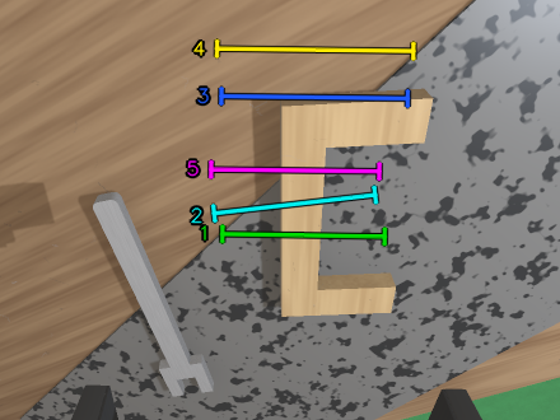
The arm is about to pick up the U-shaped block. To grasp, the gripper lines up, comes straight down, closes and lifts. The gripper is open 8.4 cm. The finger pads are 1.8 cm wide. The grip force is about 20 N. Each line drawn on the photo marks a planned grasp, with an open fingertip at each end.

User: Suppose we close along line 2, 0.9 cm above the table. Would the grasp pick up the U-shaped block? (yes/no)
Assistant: yes
